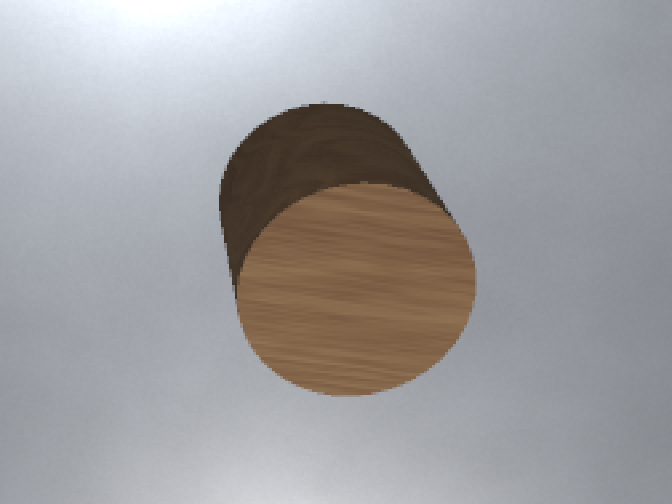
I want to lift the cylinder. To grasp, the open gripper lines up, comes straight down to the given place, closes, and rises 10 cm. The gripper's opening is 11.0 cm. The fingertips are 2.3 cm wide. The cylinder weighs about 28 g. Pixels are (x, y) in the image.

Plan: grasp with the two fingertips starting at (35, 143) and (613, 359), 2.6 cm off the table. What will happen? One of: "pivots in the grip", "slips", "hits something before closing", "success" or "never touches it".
success
